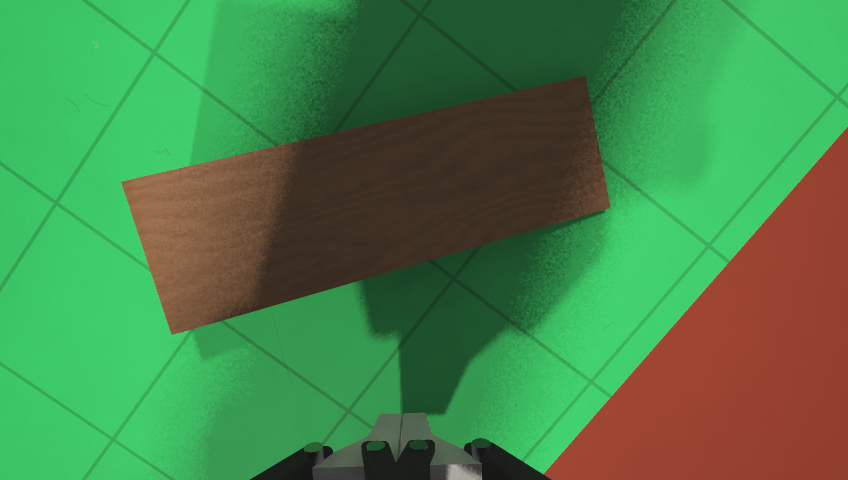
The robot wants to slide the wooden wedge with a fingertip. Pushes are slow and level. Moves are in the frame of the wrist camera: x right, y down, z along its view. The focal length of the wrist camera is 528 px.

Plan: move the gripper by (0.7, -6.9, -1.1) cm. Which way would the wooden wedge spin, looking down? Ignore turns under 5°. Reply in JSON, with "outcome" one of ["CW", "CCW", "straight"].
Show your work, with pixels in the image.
The push goes from (404, 449) to (429, 206).
In the image, it goes mostly up.
The center of mass is at (336, 208).
The push's line passes right of the center of mass.
Pushing up, right of the center of mass, turns it counterclockwise.
Answer: {"outcome": "CCW"}
